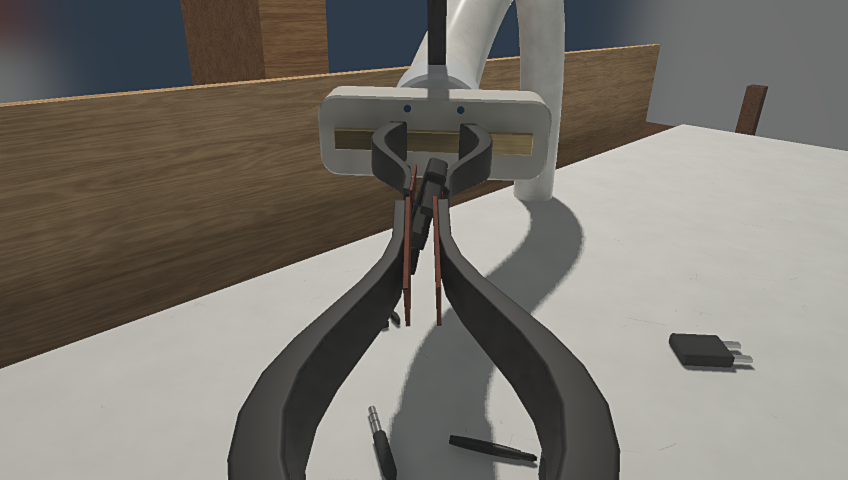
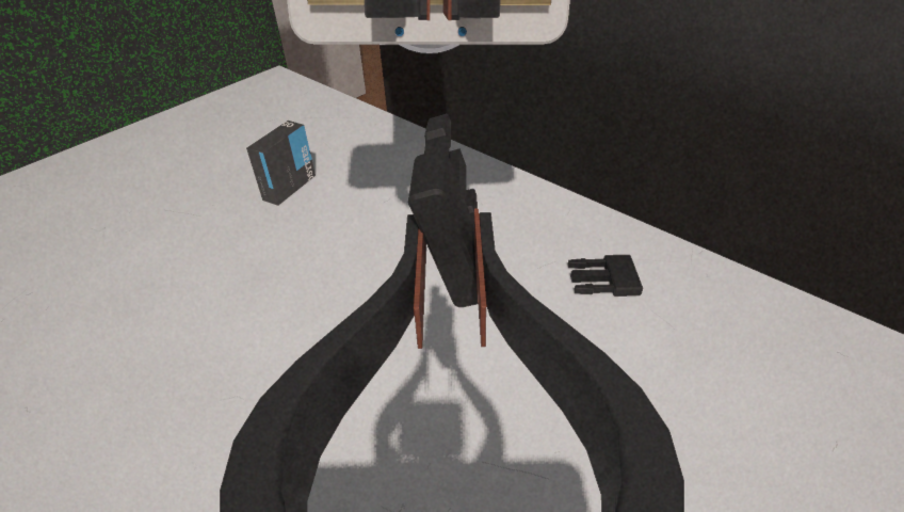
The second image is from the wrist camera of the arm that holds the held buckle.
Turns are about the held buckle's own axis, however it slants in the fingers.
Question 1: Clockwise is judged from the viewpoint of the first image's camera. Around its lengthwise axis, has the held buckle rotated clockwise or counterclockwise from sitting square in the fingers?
Clockwise
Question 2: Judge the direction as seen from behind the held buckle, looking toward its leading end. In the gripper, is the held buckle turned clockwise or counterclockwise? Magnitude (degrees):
Counterclockwise, 17°
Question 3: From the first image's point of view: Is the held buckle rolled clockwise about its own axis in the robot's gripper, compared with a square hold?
Yes
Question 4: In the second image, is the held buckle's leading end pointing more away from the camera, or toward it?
Away
